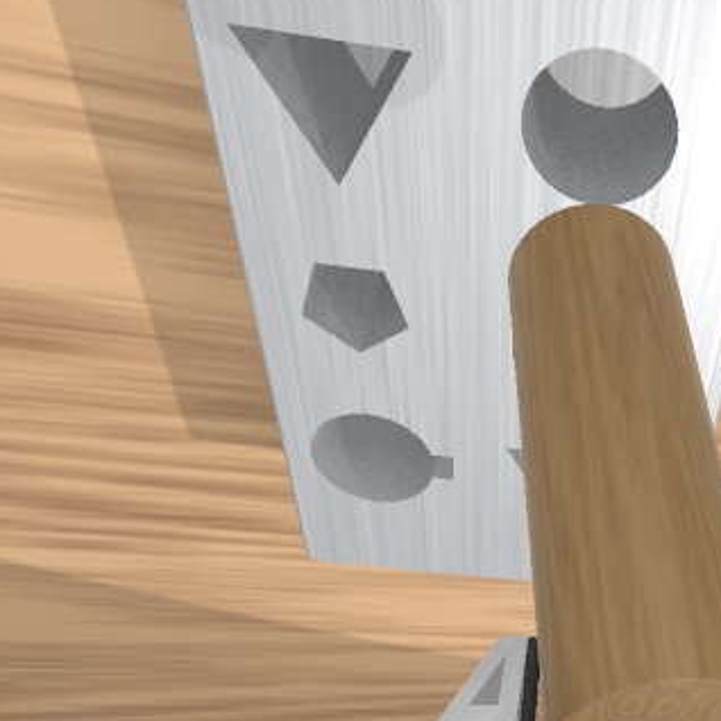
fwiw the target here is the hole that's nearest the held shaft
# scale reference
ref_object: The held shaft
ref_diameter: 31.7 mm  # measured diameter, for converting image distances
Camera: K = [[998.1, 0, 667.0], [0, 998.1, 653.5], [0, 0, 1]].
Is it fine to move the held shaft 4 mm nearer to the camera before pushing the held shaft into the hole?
Not yet. Swing the held shaft's rear end 8° to the left, pivoting on its tip. Then make that move, and slide it straight in.
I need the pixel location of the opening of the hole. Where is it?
(600, 131)
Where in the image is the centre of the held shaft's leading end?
(591, 282)
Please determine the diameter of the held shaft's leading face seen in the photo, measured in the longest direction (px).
166
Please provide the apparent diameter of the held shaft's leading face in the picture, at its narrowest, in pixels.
146
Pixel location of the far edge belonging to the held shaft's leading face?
(586, 351)
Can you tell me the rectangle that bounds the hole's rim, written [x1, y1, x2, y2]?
[521, 48, 678, 205]
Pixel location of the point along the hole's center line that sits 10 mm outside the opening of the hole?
(598, 156)
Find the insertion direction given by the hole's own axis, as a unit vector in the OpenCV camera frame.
[0.00, -0.82, 0.57]
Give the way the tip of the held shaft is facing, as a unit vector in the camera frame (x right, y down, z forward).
[-0.14, -0.81, 0.57]
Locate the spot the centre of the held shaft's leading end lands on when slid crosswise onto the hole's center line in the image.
(590, 261)
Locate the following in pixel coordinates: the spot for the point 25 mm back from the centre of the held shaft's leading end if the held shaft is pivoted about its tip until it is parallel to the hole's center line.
(585, 368)
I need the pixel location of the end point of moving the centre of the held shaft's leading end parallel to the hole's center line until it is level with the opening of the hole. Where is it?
(601, 152)
